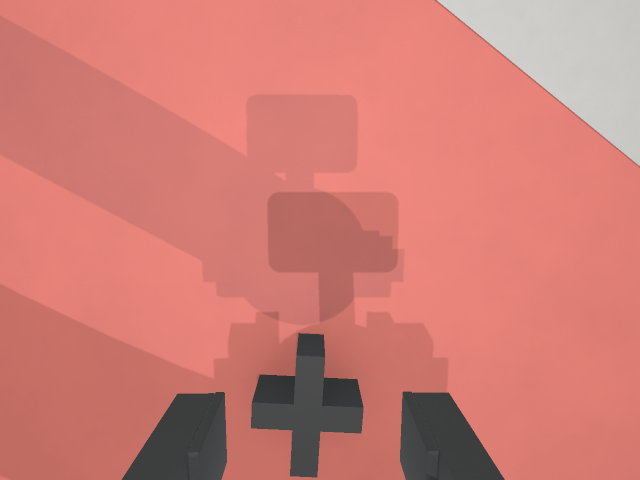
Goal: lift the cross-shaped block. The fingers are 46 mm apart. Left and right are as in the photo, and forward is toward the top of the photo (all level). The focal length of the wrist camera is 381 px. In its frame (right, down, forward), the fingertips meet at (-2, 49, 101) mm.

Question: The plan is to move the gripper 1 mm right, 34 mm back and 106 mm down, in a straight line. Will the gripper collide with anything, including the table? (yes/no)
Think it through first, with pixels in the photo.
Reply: Path of the gripper's tip: (313, 426) to (315, 361)
Height above the table: 145 mm to 39 mm
Nothing is in the way.
Answer: no
